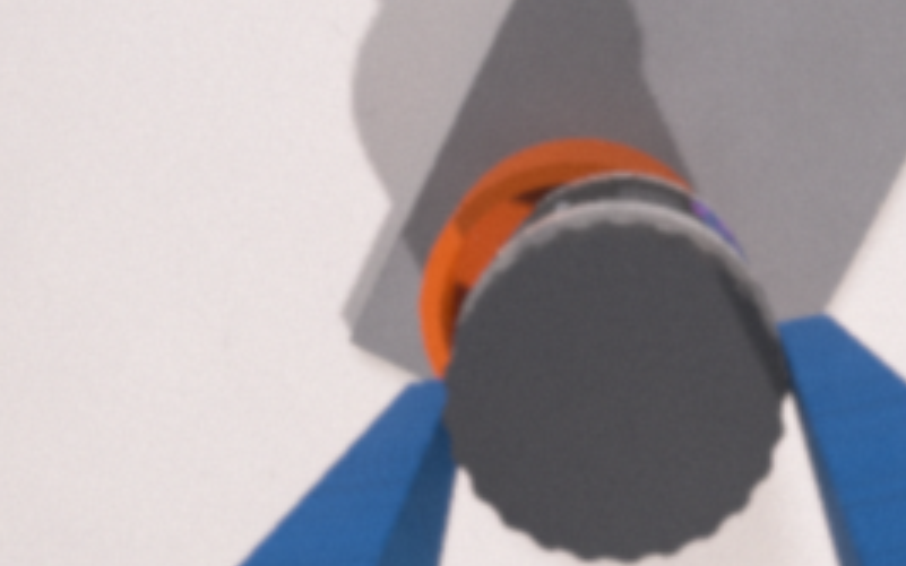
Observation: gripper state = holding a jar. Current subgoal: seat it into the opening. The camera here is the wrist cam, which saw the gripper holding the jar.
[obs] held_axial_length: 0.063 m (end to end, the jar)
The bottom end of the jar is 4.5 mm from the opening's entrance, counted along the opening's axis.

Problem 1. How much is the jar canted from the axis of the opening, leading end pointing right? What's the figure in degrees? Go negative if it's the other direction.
+1
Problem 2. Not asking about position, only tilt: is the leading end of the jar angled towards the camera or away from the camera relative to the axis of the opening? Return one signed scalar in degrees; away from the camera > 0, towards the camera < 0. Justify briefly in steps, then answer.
Leading end at (623, 297)
50 mm back along its center line: (616, 375)
If it were straight, that would be at (620, 412)
The difference has a component of 36.2 px towards the camera
At about 7.79 px/mm, that's 36.2 / 7.79 = 4.6 mm
Its back end leans asin(4.6 / 50) = 5° that way, so its leading end points away from the camera
Answer: +5
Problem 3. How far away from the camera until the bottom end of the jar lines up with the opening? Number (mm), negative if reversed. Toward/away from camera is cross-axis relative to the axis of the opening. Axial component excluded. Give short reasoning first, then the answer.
Leading end at (623, 297), opening at (576, 317)
Gap along the axis ≈ 4.5 mm
Pushed straight in, it lands at (623, 289)
Its miss has a component of 31.7 px towards the camera
Scale that way ≈ 5.9 px/mm
Offset = 31.7 / 5.9 = 5.4 mm
Answer: +5.4
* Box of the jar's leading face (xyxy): [510, 185, 736, 405]
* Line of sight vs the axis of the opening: 17°
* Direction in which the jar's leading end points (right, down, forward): [0.01, -0.02, 1.00]
